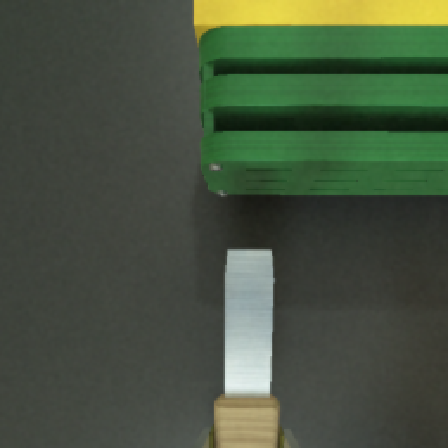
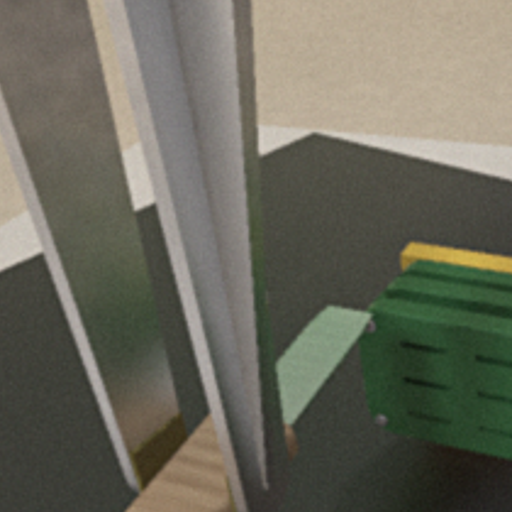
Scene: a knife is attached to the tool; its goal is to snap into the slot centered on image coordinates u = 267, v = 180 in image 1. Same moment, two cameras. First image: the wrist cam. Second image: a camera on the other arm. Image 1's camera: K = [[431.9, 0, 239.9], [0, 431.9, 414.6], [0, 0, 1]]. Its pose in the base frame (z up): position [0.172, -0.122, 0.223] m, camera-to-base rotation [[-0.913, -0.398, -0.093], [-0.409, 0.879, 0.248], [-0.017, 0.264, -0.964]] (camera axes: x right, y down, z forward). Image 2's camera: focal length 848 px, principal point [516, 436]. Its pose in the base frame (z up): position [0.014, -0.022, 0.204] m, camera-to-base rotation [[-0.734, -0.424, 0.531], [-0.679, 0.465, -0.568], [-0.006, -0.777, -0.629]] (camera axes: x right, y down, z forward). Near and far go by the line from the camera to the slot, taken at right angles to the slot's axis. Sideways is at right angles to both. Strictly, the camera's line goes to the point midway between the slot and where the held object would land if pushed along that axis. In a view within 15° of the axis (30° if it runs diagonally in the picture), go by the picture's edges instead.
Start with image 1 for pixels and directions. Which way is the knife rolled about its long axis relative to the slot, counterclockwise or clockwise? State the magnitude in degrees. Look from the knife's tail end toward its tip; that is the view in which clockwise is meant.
0°
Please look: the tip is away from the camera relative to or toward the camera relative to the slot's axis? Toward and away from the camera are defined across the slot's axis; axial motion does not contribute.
Toward
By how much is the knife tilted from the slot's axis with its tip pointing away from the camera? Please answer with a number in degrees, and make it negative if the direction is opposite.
-6
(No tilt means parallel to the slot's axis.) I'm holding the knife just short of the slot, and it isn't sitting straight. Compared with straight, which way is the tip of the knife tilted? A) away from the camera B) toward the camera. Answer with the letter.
B
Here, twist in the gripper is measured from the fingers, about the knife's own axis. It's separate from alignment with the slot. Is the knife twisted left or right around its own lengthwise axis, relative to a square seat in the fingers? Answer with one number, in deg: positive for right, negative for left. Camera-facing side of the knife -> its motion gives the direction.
0
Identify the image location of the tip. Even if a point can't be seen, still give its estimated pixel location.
[249, 250]
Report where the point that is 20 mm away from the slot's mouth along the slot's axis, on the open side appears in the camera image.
[265, 239]
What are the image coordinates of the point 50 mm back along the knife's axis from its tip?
[247, 411]
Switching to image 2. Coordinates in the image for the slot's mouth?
[426, 384]
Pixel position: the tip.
[350, 310]
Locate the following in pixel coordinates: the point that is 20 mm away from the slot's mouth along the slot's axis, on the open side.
[399, 421]
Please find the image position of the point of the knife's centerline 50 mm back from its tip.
[247, 440]
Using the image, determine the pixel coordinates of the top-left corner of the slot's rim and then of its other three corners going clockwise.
[403, 376], [449, 385], [449, 391], [404, 382]
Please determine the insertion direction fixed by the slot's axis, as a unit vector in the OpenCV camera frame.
[0.33, -0.60, 0.73]
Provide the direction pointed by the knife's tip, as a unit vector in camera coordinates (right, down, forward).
[0.33, -0.67, 0.66]
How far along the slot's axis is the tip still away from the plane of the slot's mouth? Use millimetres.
27.9 mm
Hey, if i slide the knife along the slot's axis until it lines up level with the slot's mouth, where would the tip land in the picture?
[396, 262]
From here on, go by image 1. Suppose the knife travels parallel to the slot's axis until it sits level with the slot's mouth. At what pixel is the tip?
[250, 141]
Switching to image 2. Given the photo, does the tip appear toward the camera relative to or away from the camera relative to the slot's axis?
Toward
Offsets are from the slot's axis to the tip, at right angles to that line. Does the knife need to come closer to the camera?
No.
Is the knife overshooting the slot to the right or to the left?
left
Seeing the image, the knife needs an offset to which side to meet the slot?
The right
